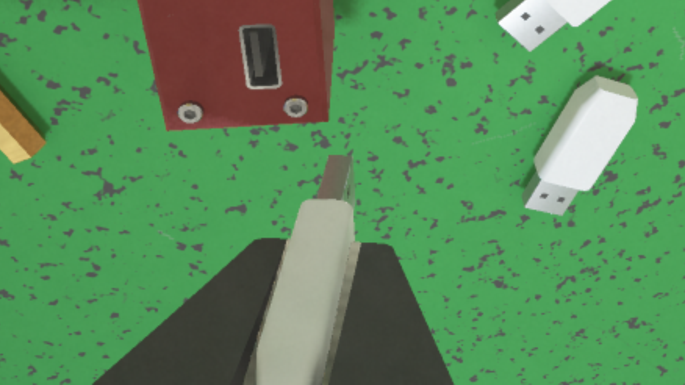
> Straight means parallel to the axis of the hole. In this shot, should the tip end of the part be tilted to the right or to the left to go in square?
It should be tilted to the left.

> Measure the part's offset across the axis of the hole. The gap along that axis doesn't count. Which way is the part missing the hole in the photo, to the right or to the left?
It's missing it to the right.

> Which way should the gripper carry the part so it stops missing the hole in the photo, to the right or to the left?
It should carry it to the left.

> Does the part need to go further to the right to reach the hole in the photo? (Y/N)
N

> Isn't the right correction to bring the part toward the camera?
Yes
